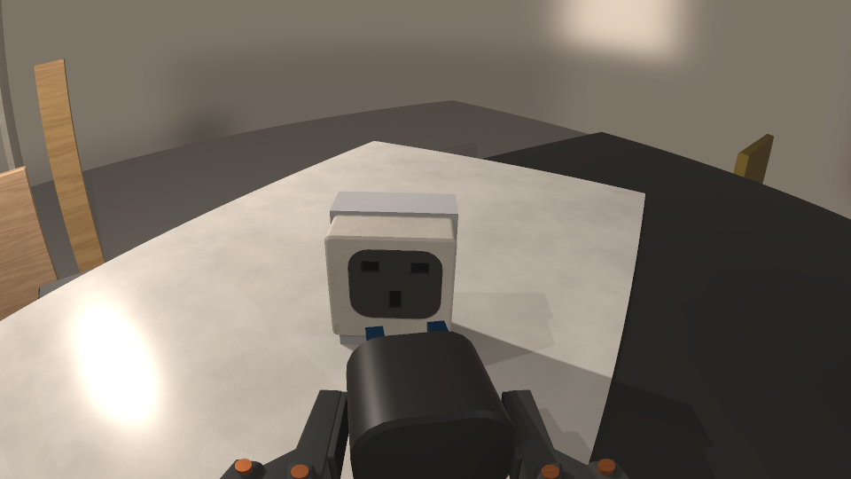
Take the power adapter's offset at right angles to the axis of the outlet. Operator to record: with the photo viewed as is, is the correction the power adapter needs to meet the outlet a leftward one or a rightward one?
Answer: Leftward

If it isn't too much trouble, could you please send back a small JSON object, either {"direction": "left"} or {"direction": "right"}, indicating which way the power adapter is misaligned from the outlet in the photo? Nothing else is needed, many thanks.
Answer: {"direction": "right"}

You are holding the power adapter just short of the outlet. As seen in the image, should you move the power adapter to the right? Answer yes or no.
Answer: No

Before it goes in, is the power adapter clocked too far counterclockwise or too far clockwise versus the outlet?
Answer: counterclockwise

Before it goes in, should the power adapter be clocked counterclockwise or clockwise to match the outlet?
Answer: clockwise

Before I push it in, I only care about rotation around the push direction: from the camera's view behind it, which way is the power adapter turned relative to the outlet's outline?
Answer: Counterclockwise

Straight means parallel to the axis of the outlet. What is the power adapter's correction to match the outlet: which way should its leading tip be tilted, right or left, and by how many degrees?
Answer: Right, 9.0 degrees

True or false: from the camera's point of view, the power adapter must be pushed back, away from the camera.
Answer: True

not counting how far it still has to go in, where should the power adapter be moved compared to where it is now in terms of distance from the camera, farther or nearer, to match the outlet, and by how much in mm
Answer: farther, 1.6 mm

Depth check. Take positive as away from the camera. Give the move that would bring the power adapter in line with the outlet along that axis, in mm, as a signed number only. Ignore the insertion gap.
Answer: +1.6

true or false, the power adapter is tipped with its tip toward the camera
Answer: false
